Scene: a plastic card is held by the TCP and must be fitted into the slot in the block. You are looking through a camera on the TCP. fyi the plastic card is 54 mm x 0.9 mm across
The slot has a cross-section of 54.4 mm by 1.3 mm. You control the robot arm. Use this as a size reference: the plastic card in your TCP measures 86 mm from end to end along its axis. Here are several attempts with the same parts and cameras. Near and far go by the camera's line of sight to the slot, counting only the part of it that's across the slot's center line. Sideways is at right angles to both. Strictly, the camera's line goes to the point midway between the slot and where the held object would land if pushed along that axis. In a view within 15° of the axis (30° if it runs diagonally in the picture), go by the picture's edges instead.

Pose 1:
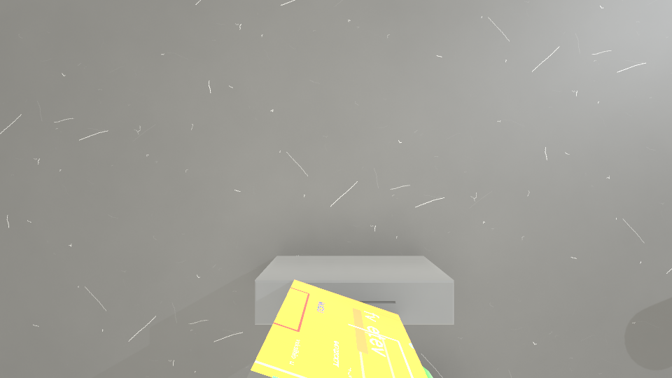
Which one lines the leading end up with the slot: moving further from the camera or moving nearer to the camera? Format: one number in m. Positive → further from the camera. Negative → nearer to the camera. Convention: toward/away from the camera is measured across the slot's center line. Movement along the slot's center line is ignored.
+0.0021
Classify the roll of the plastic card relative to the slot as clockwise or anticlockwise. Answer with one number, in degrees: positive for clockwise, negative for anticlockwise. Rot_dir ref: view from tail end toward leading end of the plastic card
+18.7
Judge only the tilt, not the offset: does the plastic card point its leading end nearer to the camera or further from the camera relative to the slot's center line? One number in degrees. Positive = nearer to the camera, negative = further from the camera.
0.0
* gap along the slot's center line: 0.0002 m

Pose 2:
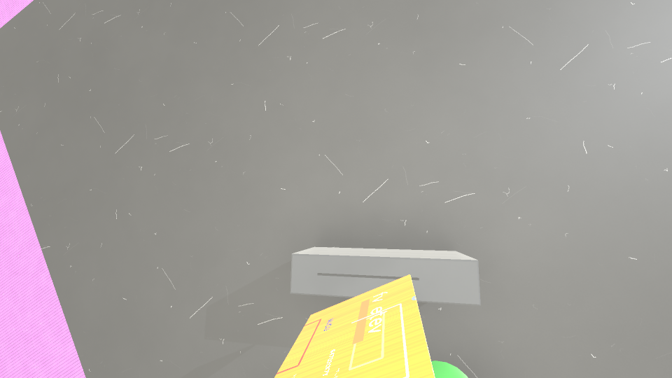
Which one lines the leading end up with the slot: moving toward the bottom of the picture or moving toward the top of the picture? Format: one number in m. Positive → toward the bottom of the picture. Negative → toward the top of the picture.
-0.0071
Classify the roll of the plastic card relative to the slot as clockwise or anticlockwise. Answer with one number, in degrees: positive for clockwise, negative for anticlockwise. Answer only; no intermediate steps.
-25.2
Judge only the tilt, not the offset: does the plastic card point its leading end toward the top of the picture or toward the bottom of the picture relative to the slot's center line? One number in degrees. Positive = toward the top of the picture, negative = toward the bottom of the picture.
+8.9
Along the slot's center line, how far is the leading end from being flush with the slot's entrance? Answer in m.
Can't tell exactly when looking along the axis: about 0.0030 to 0.0190 m. A look from the side would help.

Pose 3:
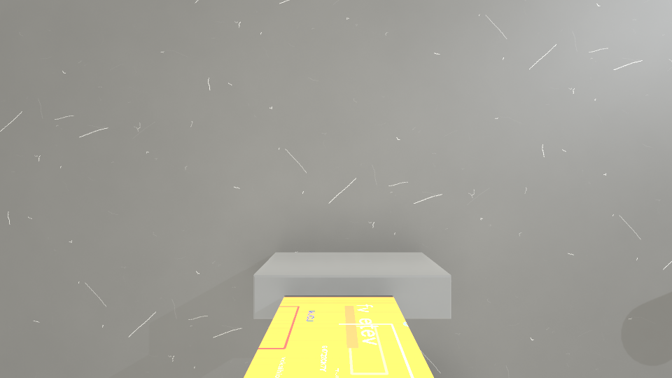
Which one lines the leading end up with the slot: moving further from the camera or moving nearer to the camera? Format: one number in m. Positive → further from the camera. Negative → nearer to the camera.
0.0000
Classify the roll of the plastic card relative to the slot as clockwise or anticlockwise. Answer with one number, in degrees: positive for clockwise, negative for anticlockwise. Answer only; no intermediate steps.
0.0
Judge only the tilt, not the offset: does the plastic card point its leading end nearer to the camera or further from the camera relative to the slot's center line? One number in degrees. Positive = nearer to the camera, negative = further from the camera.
0.0
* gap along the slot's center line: 0.0014 m

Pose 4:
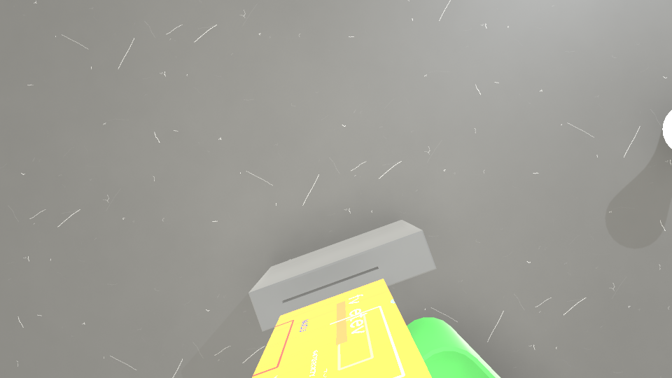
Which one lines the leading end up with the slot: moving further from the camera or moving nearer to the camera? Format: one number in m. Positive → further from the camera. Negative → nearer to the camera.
-0.0025
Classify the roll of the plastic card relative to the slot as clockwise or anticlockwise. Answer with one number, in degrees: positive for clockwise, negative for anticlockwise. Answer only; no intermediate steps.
0.0
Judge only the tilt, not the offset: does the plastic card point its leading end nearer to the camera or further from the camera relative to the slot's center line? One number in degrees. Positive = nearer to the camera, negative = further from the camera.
0.0
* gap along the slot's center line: 0.0104 m

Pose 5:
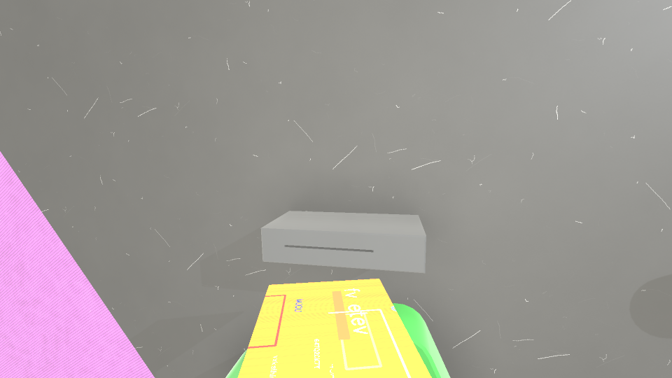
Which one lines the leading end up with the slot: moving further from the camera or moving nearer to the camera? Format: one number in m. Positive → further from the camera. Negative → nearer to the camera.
-0.0025
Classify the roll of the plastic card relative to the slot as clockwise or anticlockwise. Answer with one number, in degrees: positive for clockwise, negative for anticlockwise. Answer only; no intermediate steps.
0.0
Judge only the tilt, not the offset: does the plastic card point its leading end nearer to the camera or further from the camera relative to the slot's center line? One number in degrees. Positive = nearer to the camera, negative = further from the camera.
-9.0
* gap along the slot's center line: 0.0291 m

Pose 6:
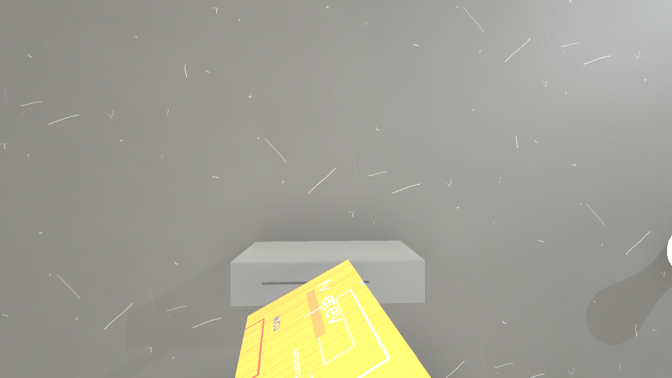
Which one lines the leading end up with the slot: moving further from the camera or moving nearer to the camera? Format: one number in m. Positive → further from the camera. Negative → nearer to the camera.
-0.0018
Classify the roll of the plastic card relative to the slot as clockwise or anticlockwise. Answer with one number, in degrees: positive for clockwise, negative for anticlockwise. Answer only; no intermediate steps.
-26.6
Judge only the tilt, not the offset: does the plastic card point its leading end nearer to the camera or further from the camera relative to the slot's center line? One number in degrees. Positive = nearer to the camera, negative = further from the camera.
+2.3
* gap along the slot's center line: 0.0046 m

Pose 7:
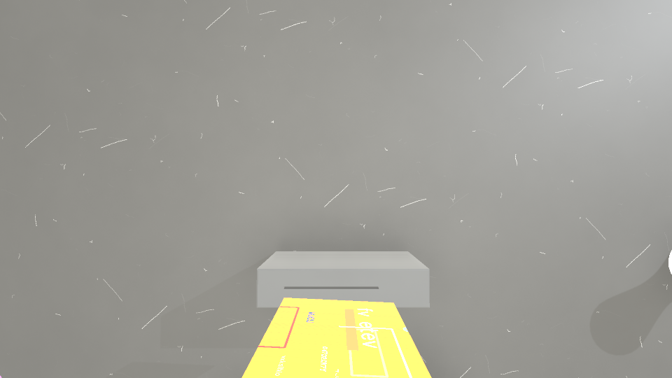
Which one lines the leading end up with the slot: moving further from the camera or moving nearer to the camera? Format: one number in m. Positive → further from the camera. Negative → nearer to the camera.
+0.0010
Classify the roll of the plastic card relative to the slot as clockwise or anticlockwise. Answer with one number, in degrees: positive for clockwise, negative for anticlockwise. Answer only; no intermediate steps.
+2.6
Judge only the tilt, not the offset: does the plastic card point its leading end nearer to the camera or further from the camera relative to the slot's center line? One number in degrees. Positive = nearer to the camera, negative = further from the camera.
0.0
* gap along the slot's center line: 0.0208 m

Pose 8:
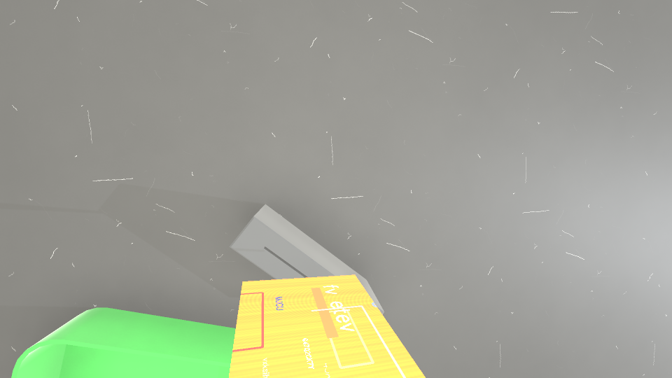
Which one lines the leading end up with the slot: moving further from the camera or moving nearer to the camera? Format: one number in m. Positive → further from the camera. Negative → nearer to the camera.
+0.0092
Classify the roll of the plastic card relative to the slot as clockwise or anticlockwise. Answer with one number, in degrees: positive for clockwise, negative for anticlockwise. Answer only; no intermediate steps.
-35.4
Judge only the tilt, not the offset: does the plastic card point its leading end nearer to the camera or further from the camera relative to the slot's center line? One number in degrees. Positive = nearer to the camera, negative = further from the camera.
+4.9
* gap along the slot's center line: 0.0276 m
